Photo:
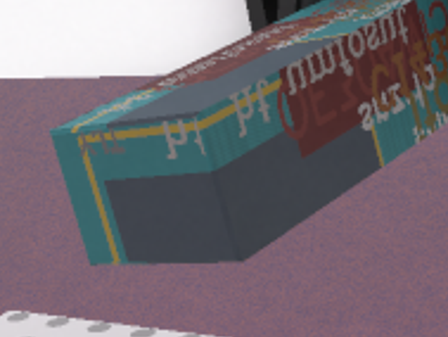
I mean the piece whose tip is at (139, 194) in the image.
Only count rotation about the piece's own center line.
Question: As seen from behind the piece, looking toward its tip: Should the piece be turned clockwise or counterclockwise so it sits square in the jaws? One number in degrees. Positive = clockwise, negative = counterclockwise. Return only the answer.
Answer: -8
